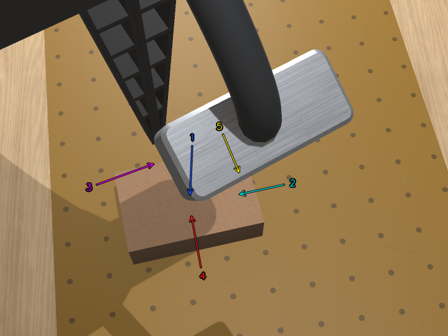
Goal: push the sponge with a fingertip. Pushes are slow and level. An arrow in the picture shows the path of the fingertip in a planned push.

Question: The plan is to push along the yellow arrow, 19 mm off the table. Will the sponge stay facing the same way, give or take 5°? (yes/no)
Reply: no
